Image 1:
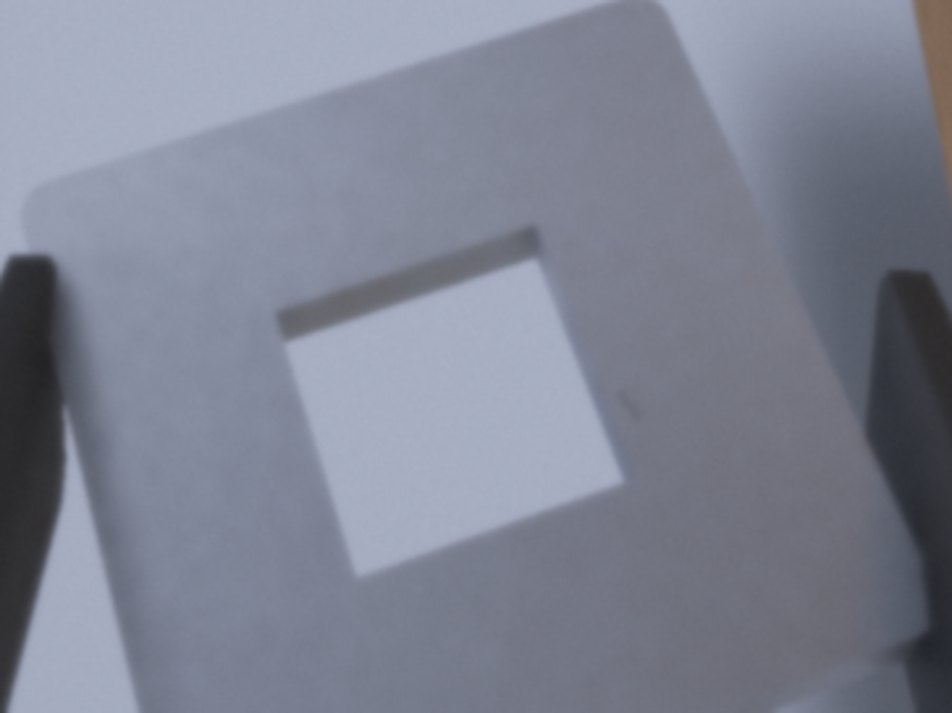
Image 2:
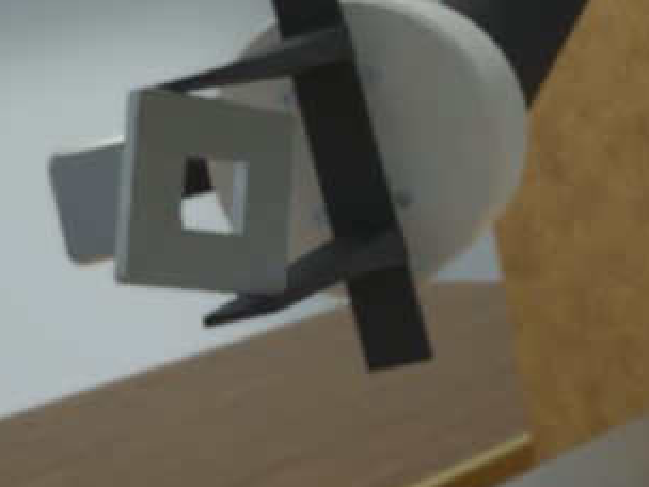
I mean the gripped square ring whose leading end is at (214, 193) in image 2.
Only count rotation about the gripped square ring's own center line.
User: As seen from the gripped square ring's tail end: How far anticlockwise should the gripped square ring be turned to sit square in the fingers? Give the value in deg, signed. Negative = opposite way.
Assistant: -19
